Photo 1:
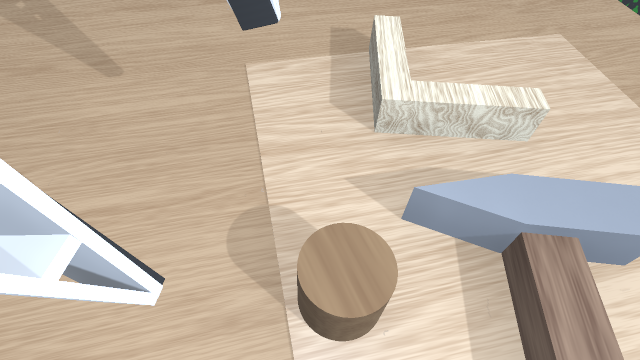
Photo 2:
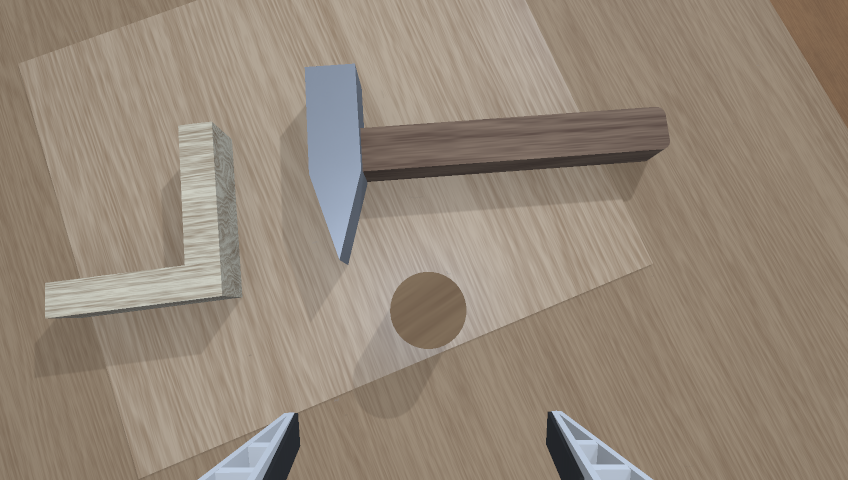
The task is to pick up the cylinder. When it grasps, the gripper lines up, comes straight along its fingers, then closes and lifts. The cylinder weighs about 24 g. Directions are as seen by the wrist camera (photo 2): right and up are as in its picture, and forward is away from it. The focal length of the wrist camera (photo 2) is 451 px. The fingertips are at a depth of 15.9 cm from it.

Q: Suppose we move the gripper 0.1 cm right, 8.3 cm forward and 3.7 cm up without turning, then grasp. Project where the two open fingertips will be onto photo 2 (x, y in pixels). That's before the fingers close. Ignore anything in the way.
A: (344, 294) and (506, 293)

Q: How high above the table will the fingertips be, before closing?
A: 2.4 cm

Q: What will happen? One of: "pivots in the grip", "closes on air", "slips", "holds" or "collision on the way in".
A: holds

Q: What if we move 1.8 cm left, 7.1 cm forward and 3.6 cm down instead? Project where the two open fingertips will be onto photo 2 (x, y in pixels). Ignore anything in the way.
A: (302, 440) and (472, 439)

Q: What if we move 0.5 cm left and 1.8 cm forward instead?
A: (300, 409) and (521, 408)

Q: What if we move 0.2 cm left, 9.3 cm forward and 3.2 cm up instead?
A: (341, 301) and (497, 300)

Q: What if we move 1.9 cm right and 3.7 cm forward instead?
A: (366, 393) and (566, 392)
